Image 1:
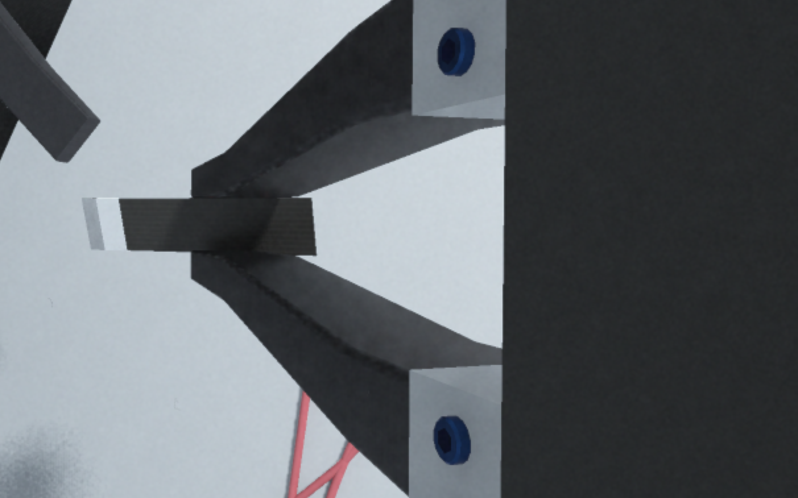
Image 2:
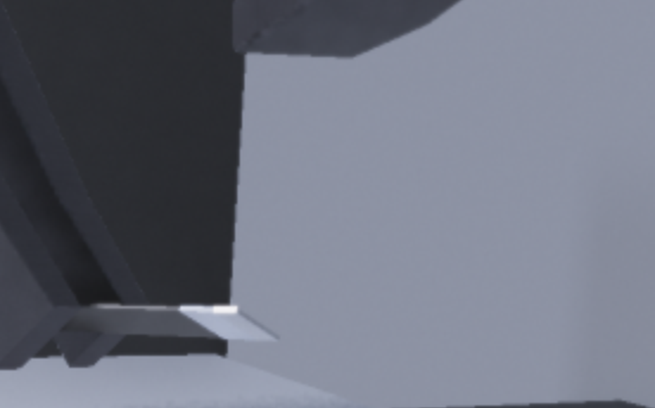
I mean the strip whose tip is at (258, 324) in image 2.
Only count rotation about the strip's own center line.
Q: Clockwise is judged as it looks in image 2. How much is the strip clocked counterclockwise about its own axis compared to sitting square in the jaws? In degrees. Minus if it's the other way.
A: -19
